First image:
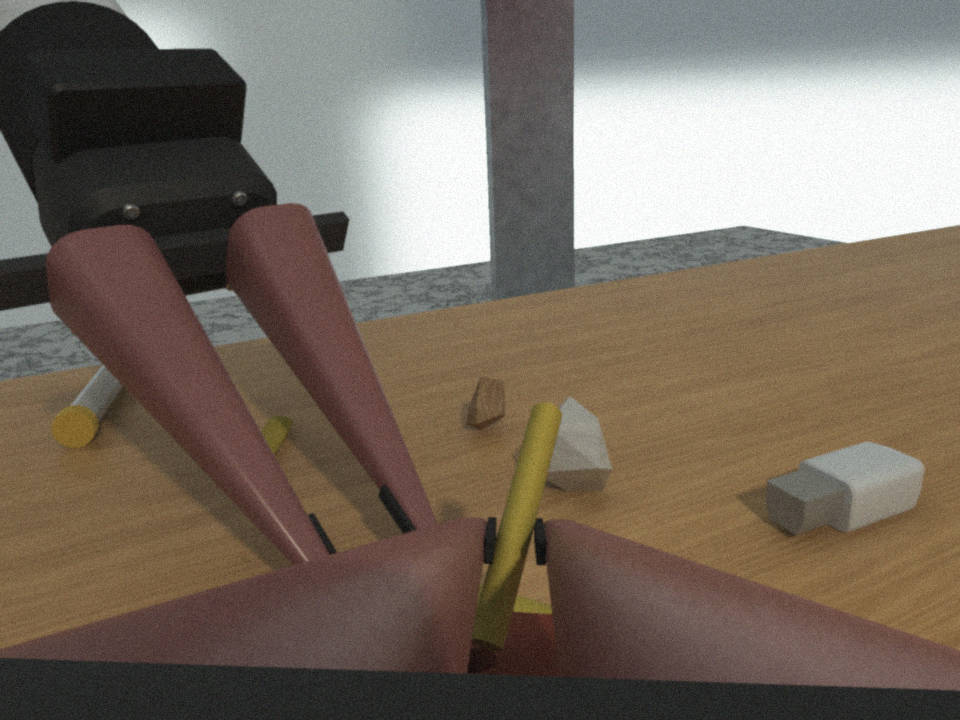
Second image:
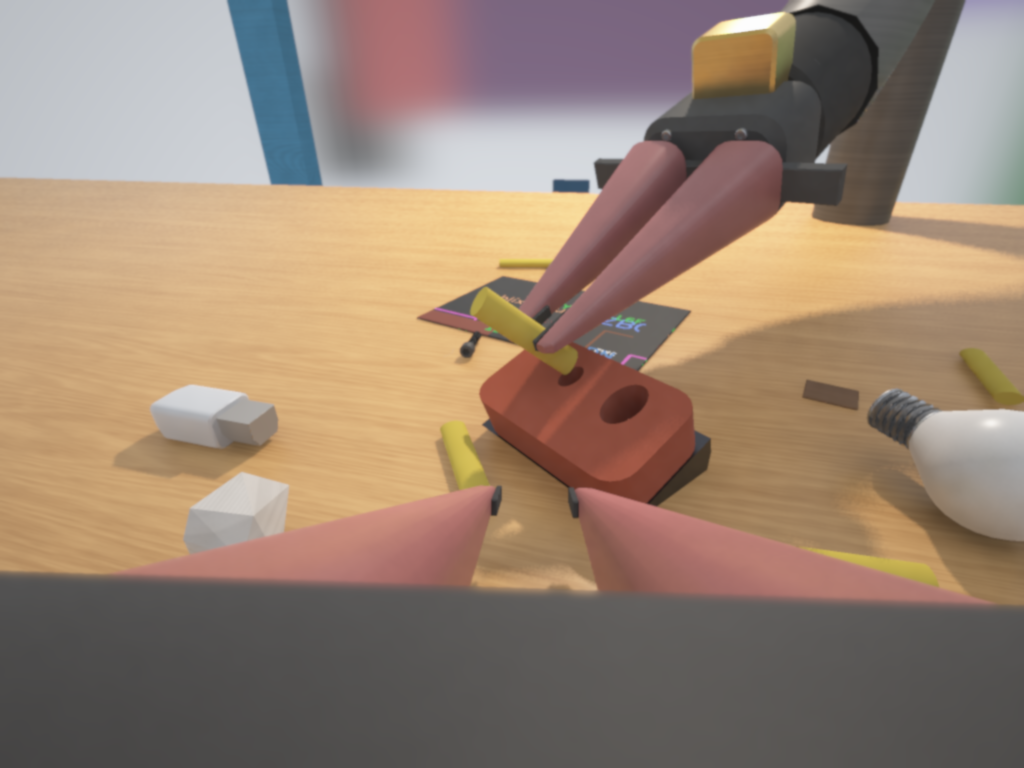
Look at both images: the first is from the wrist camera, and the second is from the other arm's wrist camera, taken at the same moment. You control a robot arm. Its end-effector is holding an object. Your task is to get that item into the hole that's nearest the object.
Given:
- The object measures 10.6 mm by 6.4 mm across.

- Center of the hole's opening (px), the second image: [570, 376]

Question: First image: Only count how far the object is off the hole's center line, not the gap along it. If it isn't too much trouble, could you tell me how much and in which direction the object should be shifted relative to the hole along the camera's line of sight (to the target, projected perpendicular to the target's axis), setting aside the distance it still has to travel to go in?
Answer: 3 mm away from the camera

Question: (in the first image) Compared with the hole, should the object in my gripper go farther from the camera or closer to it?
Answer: It should go farther from the camera.
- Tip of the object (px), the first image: [485, 645]

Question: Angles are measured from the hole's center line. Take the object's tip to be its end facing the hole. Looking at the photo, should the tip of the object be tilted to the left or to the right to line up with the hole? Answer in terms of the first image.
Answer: To the right.
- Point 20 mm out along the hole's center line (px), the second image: [559, 335]
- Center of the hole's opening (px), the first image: [474, 659]
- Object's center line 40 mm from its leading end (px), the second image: [494, 311]

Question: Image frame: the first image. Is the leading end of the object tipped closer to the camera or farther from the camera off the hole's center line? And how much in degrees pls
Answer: Closer, 27.0 degrees
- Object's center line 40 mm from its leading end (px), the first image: [538, 443]
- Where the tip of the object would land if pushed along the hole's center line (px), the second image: [571, 369]

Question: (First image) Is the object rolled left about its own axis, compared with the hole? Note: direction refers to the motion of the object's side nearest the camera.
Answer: No
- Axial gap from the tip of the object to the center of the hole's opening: 4 mm
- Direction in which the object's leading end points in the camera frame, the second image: [0.70, 0.40, 0.59]
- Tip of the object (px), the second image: [569, 362]
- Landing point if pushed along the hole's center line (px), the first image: [485, 666]
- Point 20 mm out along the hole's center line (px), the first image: [476, 550]

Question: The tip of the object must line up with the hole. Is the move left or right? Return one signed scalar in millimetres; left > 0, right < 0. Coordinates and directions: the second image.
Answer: +1

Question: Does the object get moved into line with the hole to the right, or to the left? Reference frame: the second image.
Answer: left
